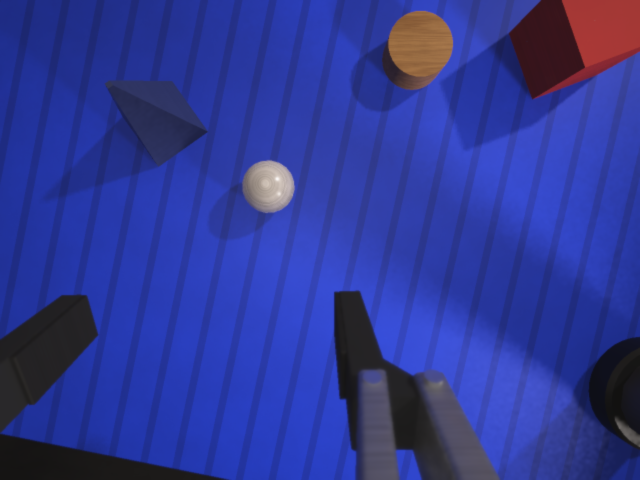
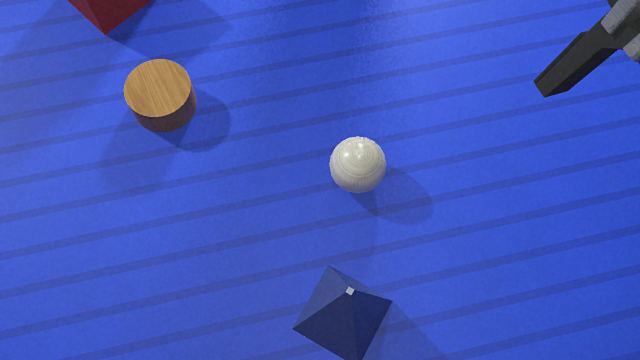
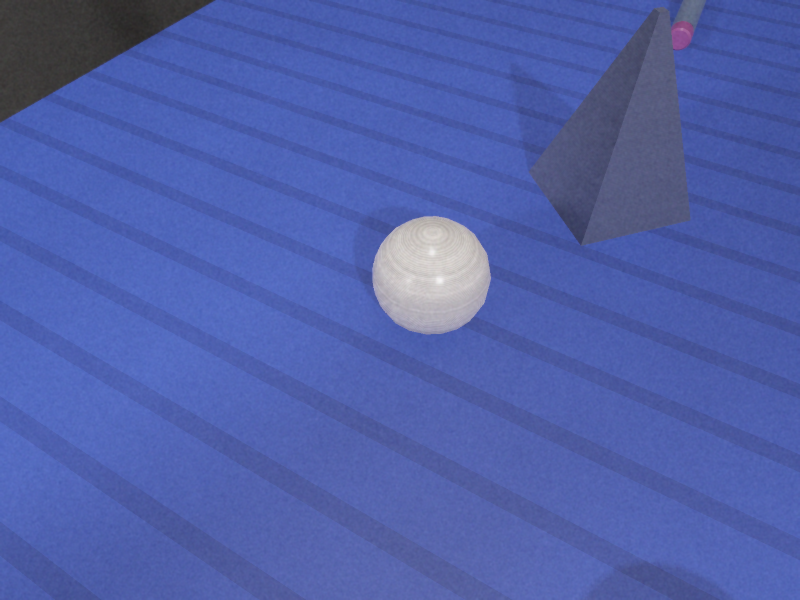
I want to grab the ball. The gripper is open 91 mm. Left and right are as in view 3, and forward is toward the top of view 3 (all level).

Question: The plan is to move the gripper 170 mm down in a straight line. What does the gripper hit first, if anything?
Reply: The table
